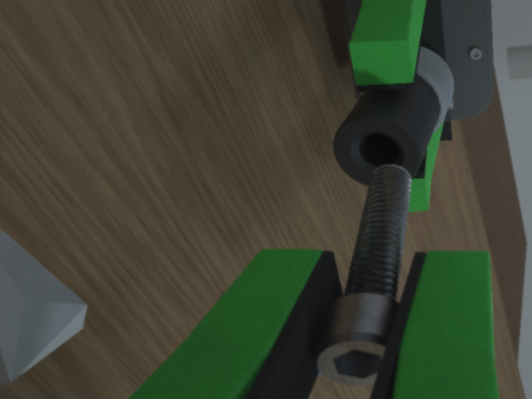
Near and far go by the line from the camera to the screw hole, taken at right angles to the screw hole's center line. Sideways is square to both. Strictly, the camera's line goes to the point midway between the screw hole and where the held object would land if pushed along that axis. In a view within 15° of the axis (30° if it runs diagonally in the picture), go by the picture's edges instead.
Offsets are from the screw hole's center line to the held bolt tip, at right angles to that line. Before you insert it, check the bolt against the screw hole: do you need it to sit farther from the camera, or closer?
Farther
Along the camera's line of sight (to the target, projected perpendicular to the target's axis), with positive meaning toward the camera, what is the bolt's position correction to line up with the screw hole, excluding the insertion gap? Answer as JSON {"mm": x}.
{"mm": -4.0}
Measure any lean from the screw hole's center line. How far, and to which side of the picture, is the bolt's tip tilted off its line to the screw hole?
9° to the left
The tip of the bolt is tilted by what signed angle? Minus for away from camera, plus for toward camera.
+3°
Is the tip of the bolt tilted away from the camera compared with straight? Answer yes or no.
no
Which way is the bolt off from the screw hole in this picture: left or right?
right
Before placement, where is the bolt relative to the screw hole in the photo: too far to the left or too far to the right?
It's too far to the right.
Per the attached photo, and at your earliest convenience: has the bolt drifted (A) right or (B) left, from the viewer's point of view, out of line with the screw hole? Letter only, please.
A
